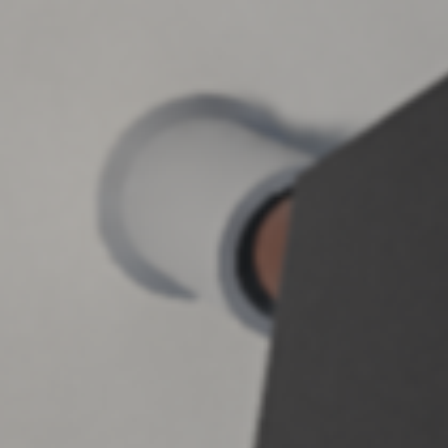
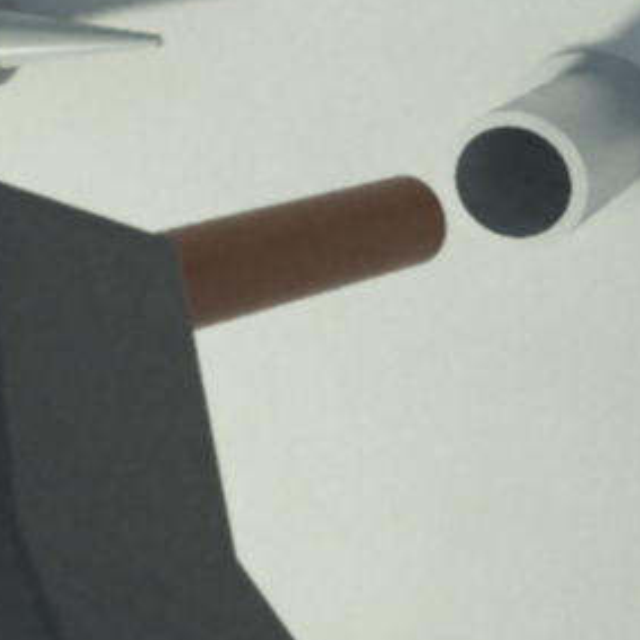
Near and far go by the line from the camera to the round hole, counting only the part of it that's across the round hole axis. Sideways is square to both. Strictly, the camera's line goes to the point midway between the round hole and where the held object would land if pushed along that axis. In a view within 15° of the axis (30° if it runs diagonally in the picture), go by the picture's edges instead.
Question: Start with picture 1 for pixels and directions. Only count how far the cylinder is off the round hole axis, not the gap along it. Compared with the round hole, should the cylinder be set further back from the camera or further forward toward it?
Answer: Further back
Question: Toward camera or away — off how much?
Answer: 5 mm toward the camera.
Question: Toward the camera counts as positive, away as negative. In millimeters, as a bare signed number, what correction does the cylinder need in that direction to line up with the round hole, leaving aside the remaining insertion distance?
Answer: -5
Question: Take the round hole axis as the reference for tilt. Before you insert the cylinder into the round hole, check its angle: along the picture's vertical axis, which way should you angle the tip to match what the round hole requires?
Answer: Up
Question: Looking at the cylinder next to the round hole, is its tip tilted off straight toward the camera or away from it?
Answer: Its tip is tilted off away from the camera.
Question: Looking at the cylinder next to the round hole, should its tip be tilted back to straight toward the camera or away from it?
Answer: Its tip should be tilted back toward the camera.
